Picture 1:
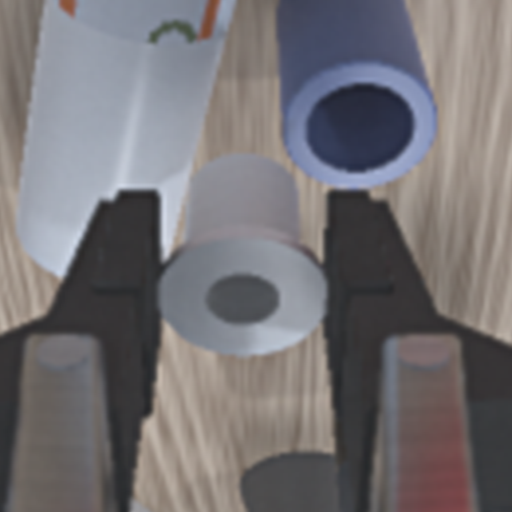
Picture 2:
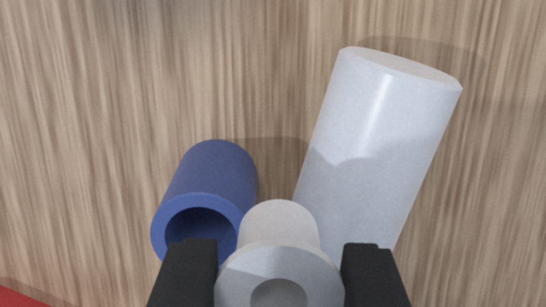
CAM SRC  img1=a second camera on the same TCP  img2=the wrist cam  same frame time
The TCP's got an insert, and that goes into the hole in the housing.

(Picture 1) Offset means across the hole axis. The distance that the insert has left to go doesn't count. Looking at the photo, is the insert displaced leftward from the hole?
Yes

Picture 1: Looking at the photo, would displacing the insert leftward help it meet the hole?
No

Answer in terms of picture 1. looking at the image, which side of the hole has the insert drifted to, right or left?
left

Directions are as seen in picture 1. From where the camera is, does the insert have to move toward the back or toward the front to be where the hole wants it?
front

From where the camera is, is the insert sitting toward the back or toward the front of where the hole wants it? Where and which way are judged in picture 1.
back

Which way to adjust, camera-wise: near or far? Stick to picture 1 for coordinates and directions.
Near.
